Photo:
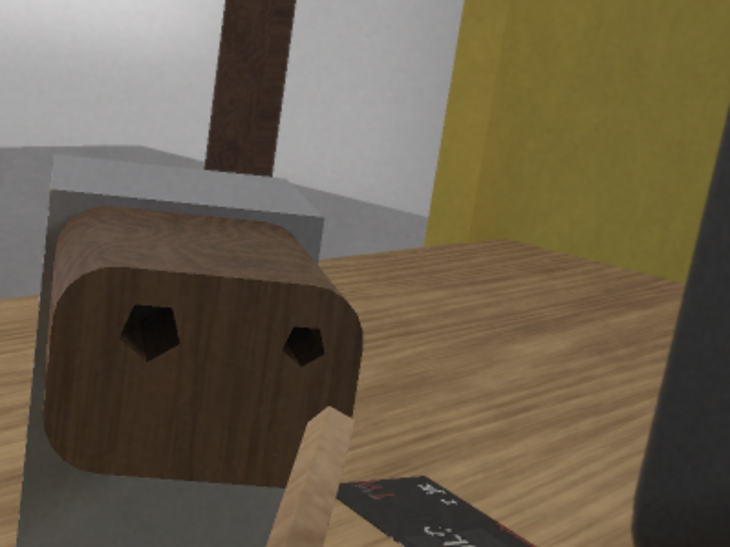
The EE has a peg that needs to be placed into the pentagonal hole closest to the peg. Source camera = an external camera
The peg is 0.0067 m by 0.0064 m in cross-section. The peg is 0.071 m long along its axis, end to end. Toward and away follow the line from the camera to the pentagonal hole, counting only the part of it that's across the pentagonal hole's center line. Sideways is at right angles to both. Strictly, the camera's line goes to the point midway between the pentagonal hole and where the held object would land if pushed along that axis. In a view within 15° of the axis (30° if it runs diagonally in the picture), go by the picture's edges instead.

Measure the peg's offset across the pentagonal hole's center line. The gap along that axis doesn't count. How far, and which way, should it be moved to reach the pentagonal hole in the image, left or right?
2.8 mm right
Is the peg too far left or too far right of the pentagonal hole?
left
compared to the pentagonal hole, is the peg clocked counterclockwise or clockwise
clockwise
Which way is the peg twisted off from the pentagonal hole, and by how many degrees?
Clockwise, 20°
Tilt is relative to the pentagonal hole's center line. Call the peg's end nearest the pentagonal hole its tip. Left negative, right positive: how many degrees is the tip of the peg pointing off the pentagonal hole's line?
19°
